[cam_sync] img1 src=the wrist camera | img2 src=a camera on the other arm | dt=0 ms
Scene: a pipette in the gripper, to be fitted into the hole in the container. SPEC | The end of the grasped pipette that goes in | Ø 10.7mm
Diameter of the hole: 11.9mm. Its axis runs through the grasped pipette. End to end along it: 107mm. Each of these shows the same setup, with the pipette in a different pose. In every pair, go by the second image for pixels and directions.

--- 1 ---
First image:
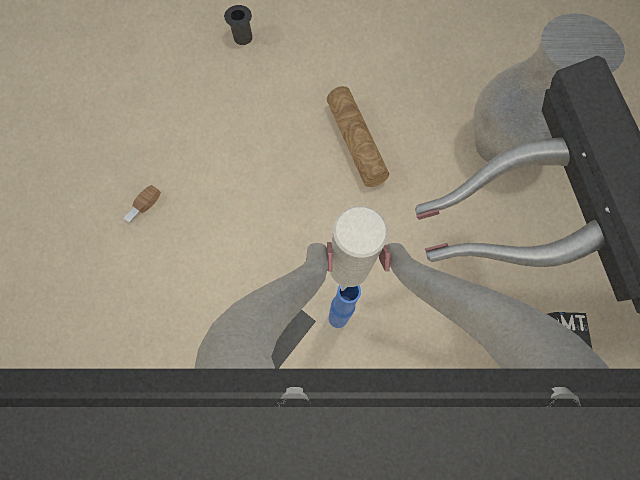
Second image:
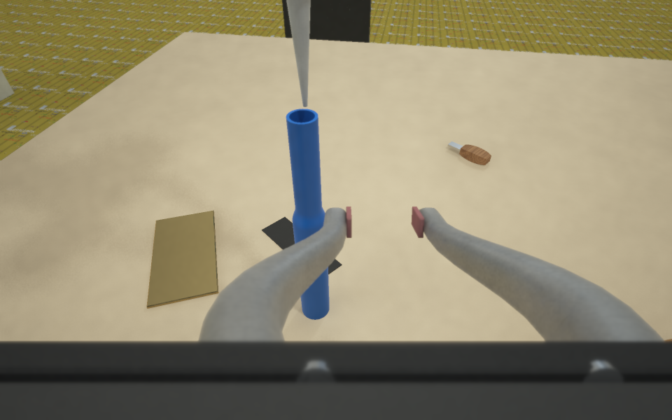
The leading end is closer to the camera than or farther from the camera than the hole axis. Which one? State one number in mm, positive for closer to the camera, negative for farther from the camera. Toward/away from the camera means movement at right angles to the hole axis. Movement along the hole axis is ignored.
-4
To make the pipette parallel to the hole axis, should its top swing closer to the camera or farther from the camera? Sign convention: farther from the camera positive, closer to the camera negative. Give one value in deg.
0
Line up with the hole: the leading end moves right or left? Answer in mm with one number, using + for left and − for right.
2

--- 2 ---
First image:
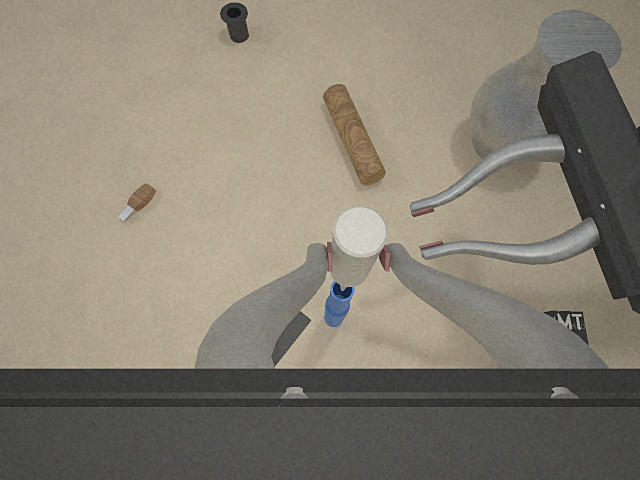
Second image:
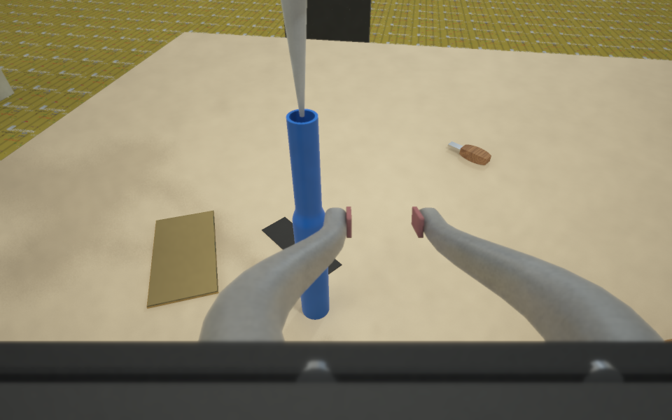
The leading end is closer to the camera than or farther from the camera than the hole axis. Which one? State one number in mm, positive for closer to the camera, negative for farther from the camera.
0
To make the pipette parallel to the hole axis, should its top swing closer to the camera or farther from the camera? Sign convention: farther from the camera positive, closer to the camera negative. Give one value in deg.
0
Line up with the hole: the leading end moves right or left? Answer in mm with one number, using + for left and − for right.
0
